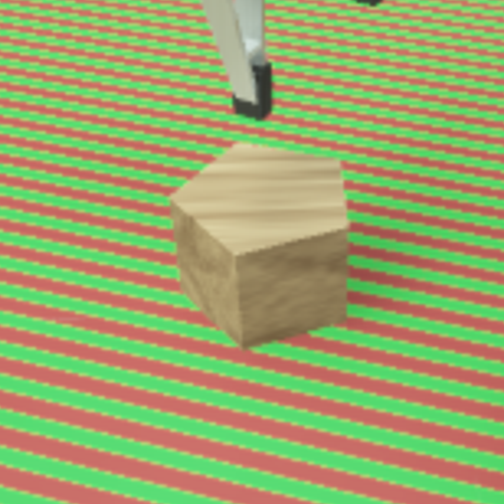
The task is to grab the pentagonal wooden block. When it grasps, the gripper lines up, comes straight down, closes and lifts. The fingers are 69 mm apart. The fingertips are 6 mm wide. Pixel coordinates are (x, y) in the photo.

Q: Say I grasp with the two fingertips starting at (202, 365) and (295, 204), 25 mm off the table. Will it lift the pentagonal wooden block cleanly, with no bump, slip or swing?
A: No.
